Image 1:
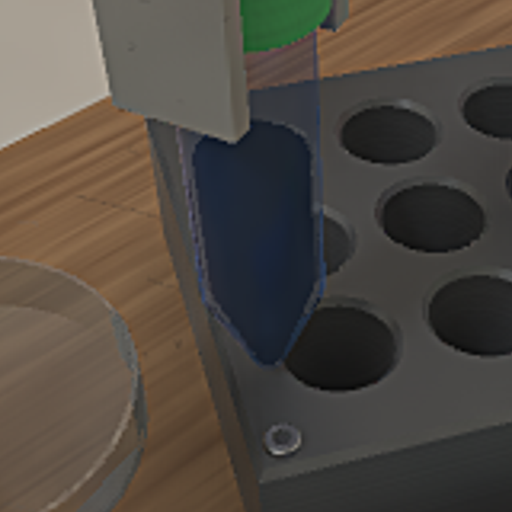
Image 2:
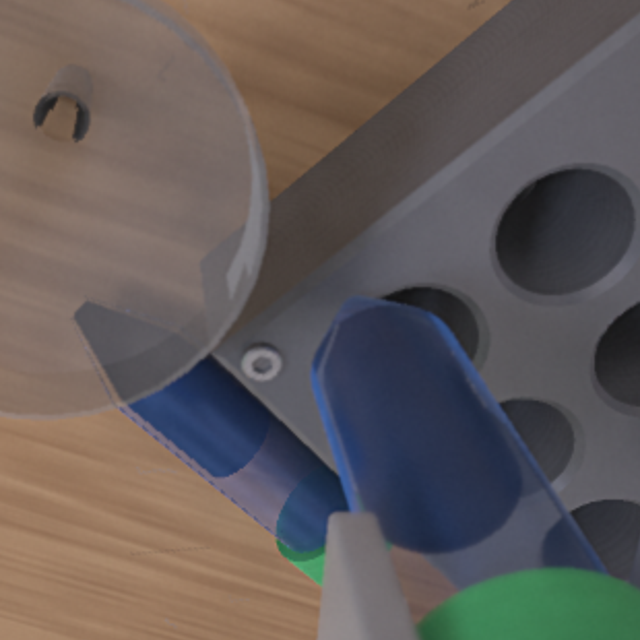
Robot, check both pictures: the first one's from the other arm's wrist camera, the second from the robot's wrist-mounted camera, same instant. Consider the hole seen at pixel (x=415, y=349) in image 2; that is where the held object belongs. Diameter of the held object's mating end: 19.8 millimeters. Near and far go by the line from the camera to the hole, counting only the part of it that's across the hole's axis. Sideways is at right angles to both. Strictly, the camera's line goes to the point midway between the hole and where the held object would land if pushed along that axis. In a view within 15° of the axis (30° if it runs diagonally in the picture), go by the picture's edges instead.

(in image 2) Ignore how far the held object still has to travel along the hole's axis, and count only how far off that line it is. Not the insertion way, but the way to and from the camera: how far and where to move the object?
12.0 mm farther from the camera
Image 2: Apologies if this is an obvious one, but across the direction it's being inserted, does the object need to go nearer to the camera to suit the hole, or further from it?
further
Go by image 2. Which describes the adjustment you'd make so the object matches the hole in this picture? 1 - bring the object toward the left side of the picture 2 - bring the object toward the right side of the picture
2
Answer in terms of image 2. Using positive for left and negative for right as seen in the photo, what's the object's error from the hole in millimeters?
+5.3 mm
